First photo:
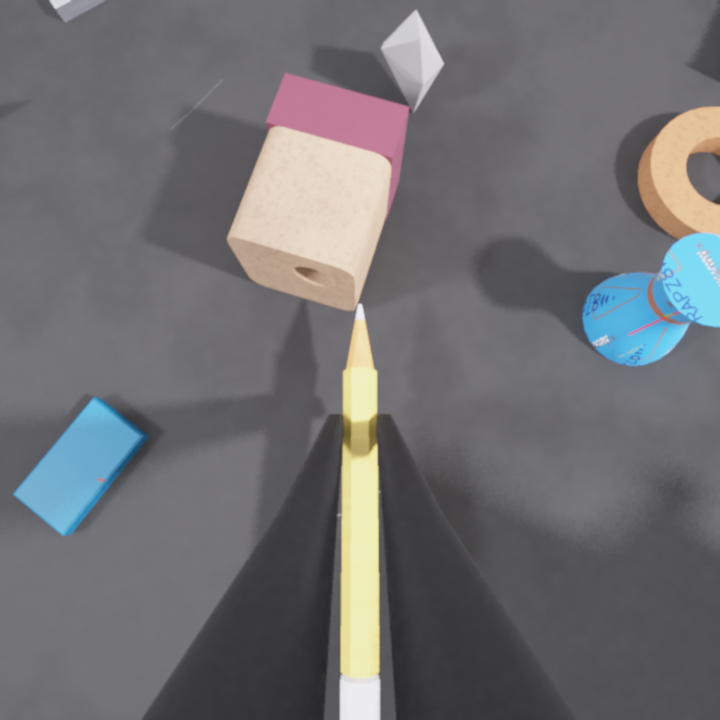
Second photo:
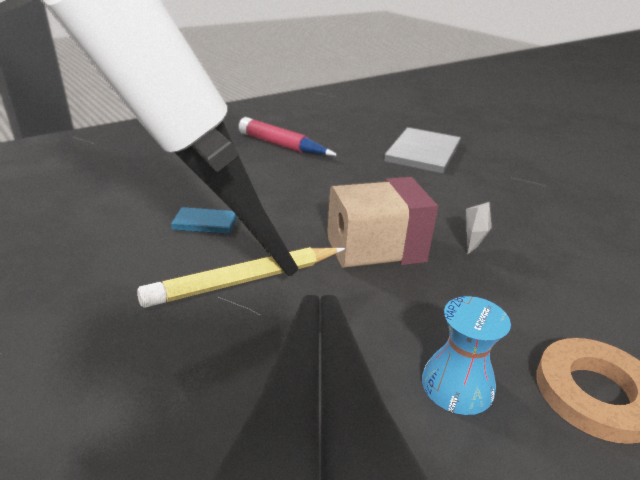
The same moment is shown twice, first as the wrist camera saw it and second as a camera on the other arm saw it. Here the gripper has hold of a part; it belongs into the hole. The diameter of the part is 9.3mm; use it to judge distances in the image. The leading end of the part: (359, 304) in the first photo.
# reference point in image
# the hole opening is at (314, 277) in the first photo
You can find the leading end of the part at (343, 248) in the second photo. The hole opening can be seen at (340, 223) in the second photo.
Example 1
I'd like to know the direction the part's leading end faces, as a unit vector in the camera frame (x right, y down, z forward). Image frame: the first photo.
[0.00, -0.96, 0.27]
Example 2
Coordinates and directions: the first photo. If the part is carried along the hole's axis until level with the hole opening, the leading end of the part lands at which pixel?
(361, 298)
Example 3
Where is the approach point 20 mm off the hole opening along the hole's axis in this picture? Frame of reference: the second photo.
(305, 227)
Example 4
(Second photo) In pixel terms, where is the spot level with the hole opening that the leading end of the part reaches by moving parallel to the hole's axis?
(347, 248)
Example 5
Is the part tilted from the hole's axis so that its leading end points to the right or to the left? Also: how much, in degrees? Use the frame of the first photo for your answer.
Left, 16°
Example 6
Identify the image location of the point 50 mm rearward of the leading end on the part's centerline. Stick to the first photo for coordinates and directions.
(359, 479)
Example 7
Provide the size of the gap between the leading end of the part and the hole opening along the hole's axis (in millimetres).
2 mm
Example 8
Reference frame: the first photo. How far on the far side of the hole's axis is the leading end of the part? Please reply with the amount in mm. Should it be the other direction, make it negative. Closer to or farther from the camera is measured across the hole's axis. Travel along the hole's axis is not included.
+5
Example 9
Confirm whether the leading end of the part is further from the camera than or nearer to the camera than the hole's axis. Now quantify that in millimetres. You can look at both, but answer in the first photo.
Further, 5 mm
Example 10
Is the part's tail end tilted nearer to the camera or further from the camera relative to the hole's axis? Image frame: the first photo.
Nearer
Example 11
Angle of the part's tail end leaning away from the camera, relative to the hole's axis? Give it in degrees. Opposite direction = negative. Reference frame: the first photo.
-7
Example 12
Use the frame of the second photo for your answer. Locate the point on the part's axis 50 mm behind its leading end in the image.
(258, 269)
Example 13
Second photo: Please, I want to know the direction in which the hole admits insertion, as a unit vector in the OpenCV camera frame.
[0.97, -0.10, 0.23]
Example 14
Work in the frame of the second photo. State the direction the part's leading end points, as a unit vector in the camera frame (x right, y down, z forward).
[0.84, -0.19, 0.50]
